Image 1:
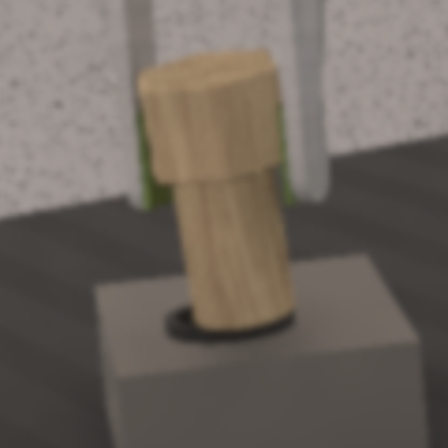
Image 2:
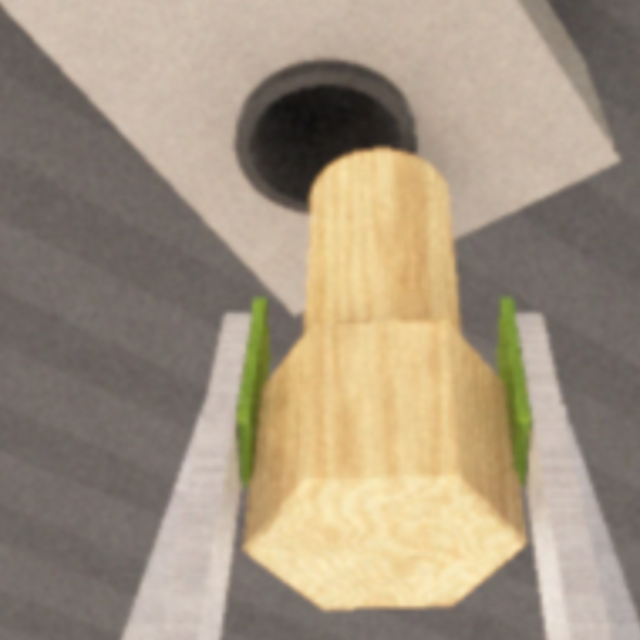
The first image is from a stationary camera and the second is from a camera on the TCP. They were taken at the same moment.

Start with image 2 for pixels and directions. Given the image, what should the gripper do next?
Swing the grasped round peg's tail end 5 deg to the near side, pivoting on its tip. Shift the grasped round peg 8.0 mm left and 8.5 mm to the near side. Then push it straight in.
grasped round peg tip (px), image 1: [245, 311]
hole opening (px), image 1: [229, 312]
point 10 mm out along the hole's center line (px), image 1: [225, 265]
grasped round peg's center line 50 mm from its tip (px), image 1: [208, 78]
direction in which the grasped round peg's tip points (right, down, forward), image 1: [0.14, 0.97, 0.18]
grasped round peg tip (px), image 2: [380, 200]
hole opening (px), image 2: [326, 147]
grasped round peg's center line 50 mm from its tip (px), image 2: [384, 529]
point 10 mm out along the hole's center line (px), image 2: [326, 192]
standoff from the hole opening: 2.6 mm
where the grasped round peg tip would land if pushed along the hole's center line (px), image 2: [379, 188]
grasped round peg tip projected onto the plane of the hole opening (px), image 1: [246, 323]
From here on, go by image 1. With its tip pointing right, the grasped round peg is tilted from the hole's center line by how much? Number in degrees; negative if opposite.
4
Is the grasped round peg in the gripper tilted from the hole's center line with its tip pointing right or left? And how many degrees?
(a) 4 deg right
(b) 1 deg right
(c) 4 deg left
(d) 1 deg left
a
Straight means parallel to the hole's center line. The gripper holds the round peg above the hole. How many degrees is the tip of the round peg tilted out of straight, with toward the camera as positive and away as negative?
-4°
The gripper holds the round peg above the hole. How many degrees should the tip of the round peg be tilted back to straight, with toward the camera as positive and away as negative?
+4°
